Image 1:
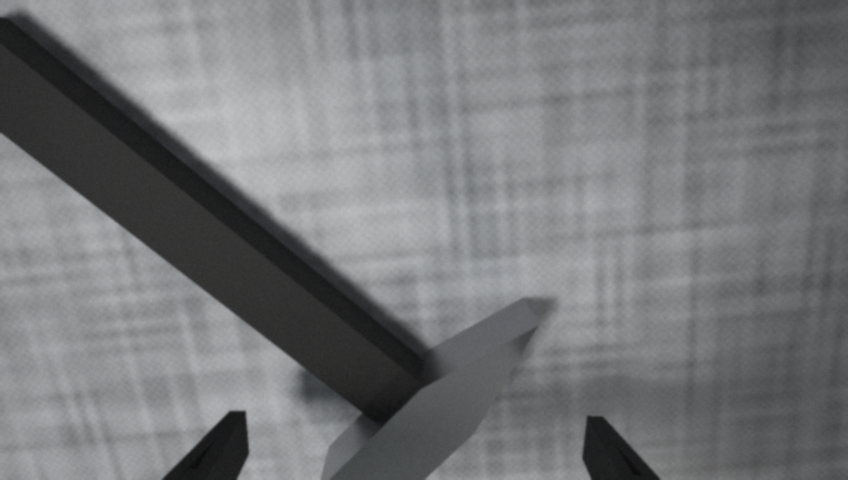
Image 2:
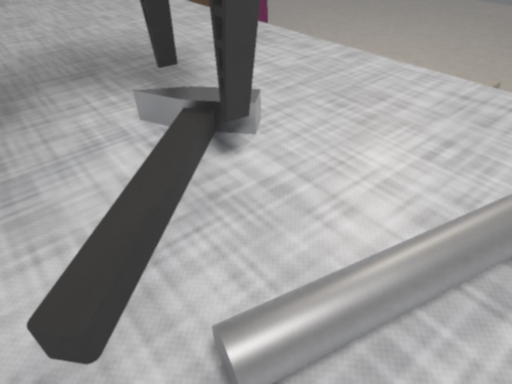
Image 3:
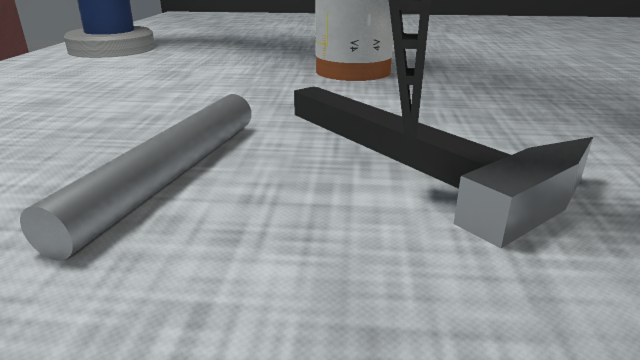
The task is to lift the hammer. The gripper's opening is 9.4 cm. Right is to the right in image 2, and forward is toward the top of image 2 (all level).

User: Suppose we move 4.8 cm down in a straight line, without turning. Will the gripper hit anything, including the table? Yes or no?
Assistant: Yes
